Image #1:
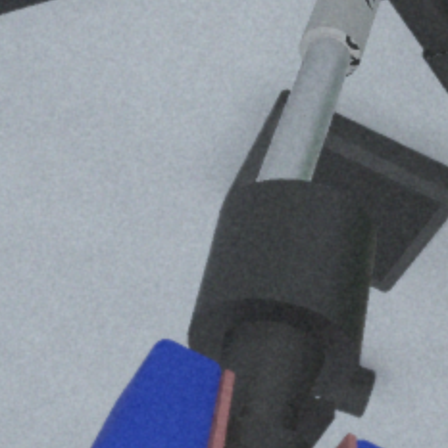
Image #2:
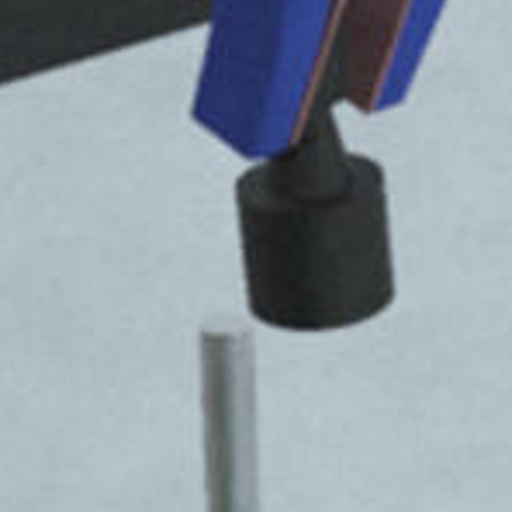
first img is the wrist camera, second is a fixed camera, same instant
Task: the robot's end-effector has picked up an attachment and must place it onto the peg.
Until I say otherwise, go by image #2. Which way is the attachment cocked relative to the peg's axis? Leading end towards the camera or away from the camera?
Away
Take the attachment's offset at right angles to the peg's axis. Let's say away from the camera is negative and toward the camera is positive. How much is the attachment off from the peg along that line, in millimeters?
+11.0 mm
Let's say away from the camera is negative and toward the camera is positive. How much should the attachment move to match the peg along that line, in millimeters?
-11.0 mm
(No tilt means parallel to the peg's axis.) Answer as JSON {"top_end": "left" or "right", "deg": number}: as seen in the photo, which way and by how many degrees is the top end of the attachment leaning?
{"top_end": "left", "deg": 4}
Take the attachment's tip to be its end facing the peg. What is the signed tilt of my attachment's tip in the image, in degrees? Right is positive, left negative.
4°
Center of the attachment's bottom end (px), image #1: (297, 231)
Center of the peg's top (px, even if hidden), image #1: (256, 257)
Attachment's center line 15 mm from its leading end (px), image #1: (277, 332)
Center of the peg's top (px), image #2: (226, 323)
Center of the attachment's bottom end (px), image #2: (322, 299)
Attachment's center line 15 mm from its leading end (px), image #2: (311, 198)
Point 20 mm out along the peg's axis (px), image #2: (221, 187)
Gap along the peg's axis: 0.76 cm
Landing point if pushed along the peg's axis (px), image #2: (323, 351)
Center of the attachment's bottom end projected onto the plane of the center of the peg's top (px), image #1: (311, 189)
